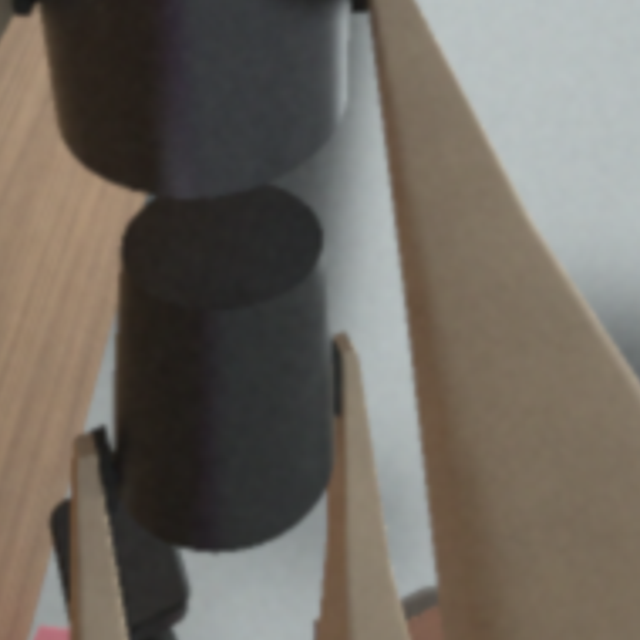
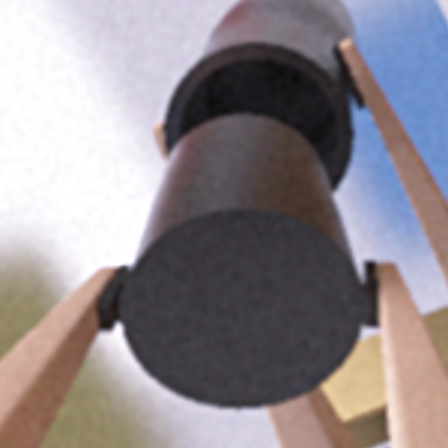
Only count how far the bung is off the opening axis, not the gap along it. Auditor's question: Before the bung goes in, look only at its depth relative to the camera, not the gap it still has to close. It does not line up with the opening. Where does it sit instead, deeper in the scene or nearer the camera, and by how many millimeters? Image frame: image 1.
Nearer the camera, 3 mm
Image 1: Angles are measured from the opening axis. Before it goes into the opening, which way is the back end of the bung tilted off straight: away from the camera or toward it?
The back end is tilted 10° toward the camera.
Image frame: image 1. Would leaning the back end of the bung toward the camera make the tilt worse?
Yes
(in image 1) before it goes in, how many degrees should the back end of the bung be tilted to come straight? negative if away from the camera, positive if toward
-10°
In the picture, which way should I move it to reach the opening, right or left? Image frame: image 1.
left
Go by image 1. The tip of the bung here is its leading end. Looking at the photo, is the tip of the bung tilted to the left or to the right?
To the right.
